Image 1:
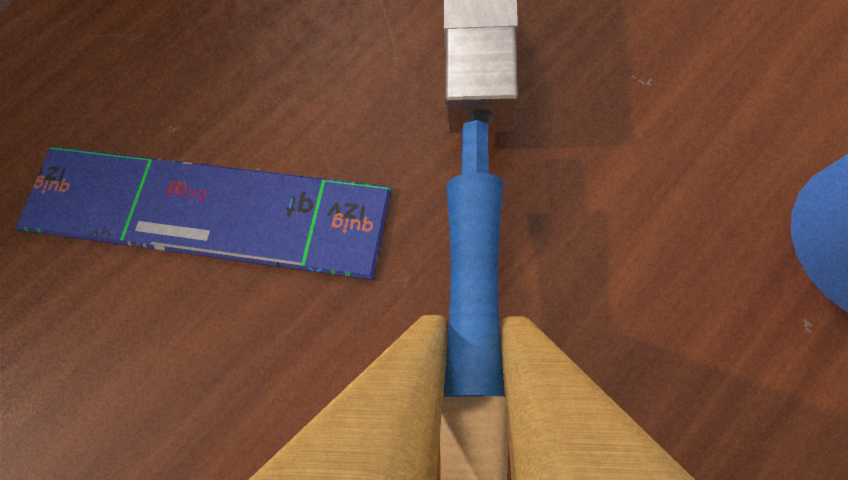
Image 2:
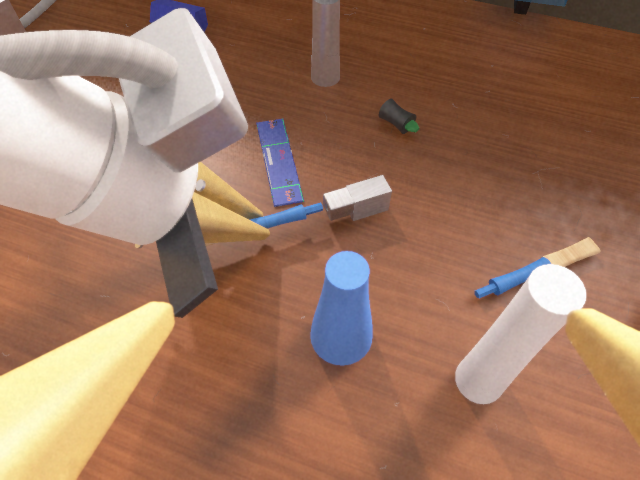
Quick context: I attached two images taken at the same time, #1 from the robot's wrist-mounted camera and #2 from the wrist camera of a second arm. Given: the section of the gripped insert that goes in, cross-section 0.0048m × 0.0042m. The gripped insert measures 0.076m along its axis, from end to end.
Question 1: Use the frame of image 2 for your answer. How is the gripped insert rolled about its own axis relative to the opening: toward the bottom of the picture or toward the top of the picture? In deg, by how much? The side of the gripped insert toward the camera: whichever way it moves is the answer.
23 degrees up
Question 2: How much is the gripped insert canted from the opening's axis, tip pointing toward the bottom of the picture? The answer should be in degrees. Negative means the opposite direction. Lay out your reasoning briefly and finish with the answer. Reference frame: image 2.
Tip at (321,206)
30 mm back along its center line: (270,221)
If it were straight, that would be at (271,222)
The difference has a component of 1.0 px toward the top of the picture
At about 1.81 px/mm, that's 1.0 / 1.81 = 0.6 mm
Its back end leans asin(0.6 / 30) = 1° that way, so its tip points toward the bottom of the picture
Answer: 1
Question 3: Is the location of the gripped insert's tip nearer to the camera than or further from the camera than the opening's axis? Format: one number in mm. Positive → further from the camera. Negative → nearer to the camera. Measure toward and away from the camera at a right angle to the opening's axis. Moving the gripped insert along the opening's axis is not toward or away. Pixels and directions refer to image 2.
0.0
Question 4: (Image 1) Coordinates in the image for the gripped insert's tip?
(474,127)
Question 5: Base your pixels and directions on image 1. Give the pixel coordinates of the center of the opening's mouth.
(481,116)
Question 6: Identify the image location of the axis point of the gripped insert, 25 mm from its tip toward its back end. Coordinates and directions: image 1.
(474,266)
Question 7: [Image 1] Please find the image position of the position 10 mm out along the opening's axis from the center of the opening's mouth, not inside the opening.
(481,168)
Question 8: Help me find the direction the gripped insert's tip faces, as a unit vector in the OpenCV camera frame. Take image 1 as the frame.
[0.04, -0.93, 0.36]
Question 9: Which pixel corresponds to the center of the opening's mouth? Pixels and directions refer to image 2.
(326,207)
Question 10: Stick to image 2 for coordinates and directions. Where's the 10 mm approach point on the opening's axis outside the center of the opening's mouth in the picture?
(310,212)
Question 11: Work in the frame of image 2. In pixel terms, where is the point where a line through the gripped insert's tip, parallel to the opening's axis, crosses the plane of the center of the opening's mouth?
(326,205)
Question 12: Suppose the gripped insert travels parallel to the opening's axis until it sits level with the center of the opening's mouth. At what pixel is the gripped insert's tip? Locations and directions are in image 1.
(474,114)
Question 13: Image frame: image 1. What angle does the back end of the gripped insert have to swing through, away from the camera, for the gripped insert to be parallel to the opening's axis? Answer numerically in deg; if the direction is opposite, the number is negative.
1
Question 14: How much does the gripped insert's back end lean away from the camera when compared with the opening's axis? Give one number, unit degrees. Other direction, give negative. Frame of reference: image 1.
-1
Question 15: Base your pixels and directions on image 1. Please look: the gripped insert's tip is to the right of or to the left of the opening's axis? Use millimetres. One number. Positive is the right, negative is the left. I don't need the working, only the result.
-1.1
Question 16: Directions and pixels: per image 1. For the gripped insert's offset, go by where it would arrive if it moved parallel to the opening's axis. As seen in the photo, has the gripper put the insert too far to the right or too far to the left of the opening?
It has put it too far to the left.
